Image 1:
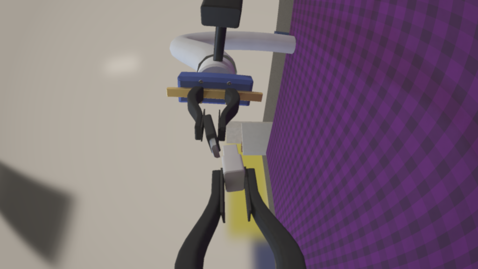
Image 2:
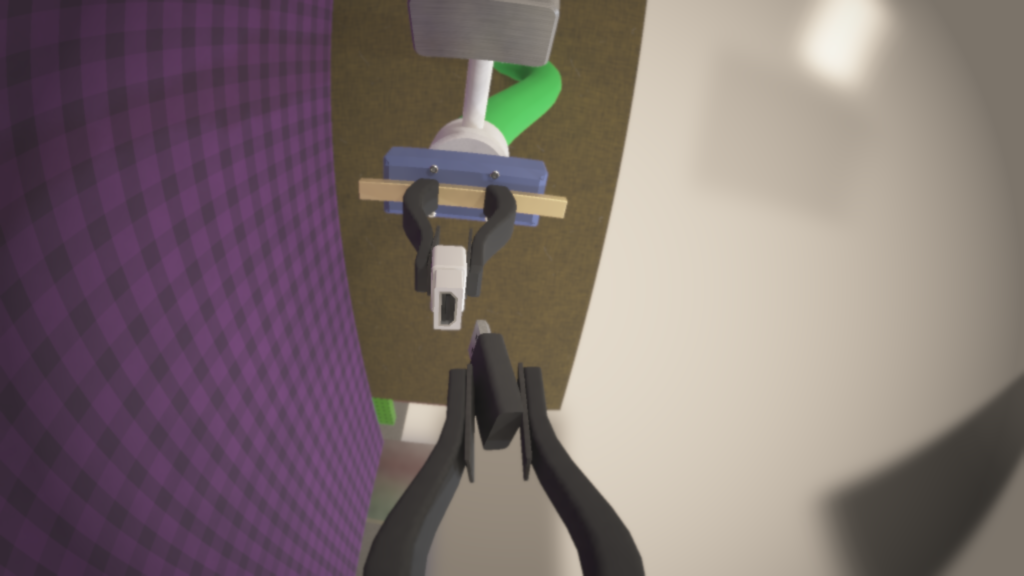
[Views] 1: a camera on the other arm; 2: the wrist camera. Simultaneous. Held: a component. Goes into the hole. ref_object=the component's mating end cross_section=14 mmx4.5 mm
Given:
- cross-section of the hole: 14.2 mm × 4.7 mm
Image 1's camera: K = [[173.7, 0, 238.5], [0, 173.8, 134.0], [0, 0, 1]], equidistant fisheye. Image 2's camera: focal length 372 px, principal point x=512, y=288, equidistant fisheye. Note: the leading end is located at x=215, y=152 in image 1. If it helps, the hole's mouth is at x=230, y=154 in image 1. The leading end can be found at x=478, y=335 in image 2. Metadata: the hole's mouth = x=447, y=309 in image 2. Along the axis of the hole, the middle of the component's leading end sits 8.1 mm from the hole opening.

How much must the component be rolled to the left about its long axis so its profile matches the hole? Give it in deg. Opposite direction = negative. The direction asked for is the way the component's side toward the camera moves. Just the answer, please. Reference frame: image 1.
-8

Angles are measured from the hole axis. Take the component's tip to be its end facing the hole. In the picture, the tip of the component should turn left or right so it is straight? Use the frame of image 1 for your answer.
left

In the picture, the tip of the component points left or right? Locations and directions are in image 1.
right

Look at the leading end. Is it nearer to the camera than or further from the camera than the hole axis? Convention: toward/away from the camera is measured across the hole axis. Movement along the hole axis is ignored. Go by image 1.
Further

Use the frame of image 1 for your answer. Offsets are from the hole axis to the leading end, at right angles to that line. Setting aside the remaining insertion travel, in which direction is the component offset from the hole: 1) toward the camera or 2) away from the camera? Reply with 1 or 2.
2

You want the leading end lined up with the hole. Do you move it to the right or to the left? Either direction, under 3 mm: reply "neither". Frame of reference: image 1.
Right
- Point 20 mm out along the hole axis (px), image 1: x=227, y=136
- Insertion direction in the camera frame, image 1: [0.15, 0.62, -0.77]
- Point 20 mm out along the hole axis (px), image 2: x=448, y=353
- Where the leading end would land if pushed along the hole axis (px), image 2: x=477, y=318
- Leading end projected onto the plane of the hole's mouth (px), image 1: x=216, y=160

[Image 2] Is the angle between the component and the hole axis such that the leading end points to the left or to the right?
Left
